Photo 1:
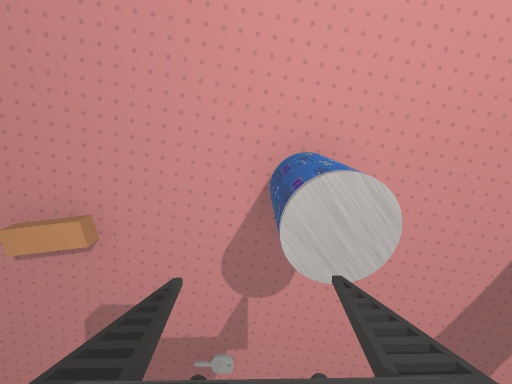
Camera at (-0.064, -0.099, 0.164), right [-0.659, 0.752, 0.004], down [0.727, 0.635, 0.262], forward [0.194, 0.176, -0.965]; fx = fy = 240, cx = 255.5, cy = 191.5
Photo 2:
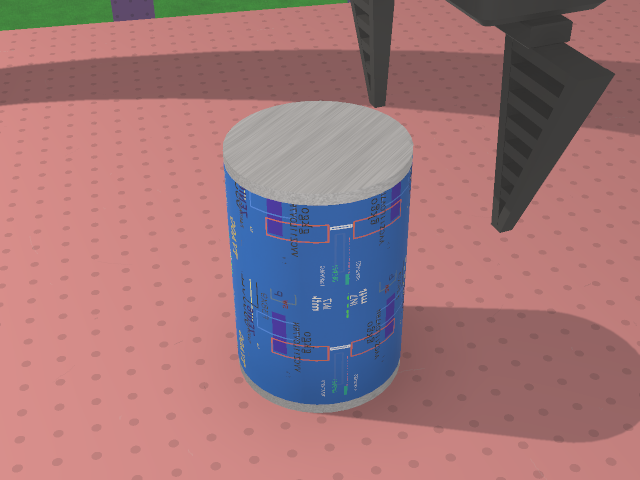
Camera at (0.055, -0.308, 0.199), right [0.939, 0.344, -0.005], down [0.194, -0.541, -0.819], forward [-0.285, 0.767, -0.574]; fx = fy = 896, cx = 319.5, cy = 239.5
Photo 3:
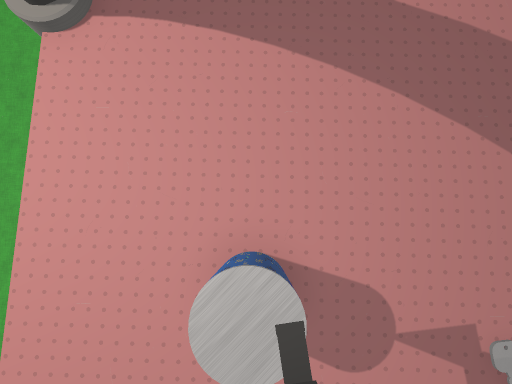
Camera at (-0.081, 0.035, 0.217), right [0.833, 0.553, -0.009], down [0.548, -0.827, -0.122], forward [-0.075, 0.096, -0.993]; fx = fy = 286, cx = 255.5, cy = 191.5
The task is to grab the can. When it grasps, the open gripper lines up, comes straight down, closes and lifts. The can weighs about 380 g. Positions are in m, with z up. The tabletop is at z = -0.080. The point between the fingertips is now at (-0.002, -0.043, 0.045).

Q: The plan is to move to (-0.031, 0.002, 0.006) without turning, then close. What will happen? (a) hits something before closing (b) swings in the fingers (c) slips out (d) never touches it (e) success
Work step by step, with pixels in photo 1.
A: Open fingertips: (270, 257) and (386, 255)
Their height above the table: 0.086 m
Way in: clear.
The fingers overlap it by 0.024 m from their tips.
They meet a corner or a slope.
That's too steep for friction to hold.
Answer: c
